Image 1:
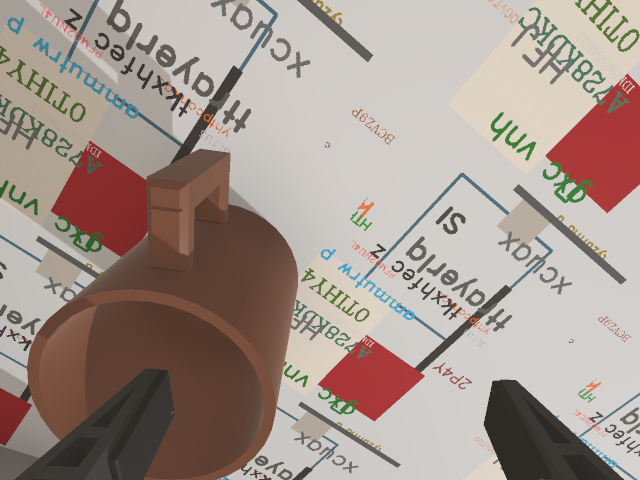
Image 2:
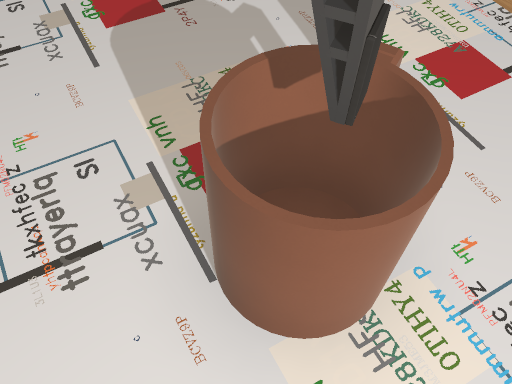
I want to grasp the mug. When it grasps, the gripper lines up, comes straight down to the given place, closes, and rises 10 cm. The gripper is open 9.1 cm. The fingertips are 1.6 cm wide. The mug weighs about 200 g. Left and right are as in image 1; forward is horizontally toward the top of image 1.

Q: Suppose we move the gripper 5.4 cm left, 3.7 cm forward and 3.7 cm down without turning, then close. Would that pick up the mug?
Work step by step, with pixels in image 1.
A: Open fingertips: (44, 226) and (305, 232)
Their height above the table: 4.9 cm
Way in: clear.
The fingers overlap it by 3.4 cm from their tips.
Width at the pads: 2.3 cm
Once gripped, the pads press on it head-on.
Weight: about 200 g
Center of mass: (200, 302), 3.3 cm horizontally from the middle of where it's gripped
The pads can hold that.
Answer: Yes
